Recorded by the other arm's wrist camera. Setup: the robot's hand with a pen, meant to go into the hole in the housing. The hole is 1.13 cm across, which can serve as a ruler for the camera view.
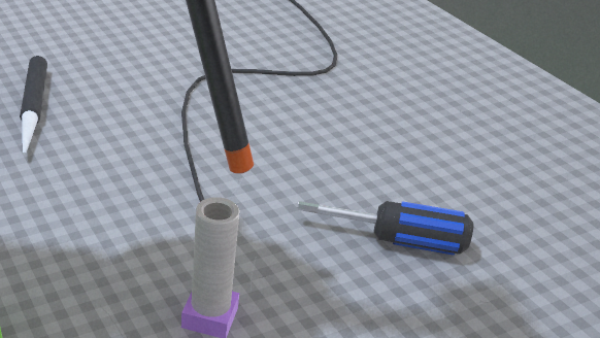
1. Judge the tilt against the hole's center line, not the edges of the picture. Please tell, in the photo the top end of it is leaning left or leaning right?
left

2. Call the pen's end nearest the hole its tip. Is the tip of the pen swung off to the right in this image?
Yes.

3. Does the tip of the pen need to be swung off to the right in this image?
No.

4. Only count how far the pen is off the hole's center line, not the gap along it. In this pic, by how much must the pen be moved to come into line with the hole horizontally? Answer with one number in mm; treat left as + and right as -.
+8.4 mm

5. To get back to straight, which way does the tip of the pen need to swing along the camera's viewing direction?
Away from the camera

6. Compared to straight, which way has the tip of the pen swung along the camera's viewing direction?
Toward the camera

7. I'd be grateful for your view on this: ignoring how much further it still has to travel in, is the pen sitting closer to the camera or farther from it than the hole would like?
farther
